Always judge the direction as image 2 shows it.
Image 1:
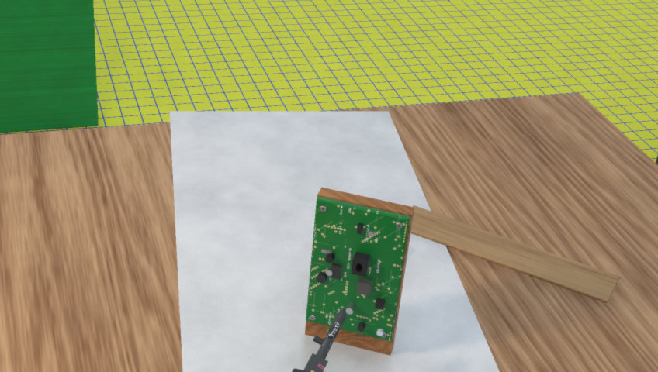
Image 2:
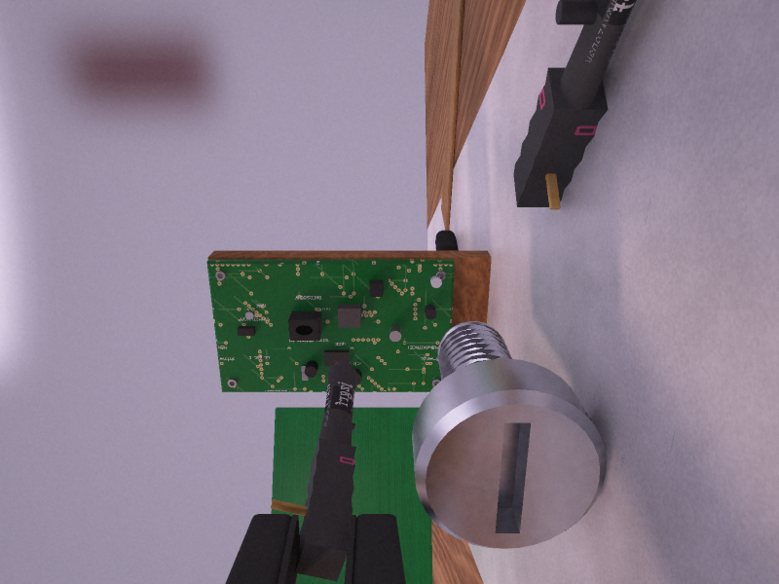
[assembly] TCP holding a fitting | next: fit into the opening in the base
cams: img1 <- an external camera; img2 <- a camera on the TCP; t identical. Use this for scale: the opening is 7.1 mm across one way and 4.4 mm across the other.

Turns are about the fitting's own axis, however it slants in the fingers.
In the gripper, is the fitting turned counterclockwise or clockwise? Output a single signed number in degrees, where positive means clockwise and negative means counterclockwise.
17
